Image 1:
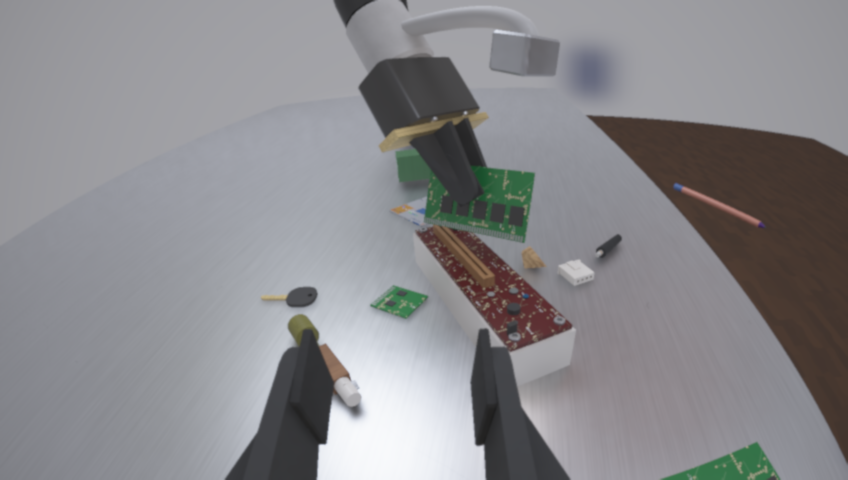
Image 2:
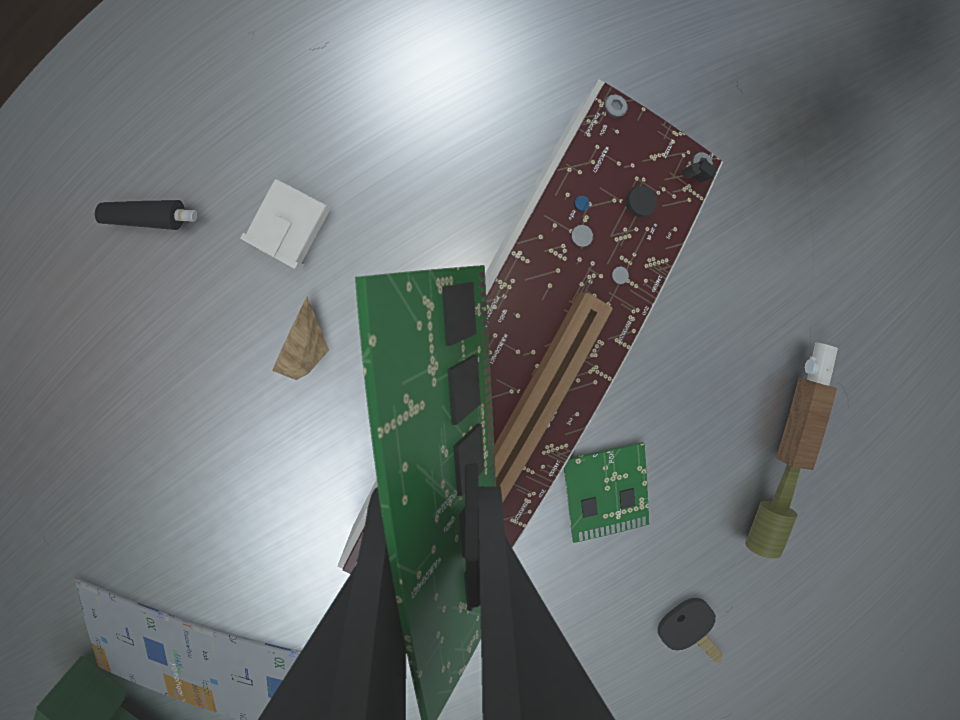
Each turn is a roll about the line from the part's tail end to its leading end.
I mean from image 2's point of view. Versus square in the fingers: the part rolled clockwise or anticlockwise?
Anticlockwise
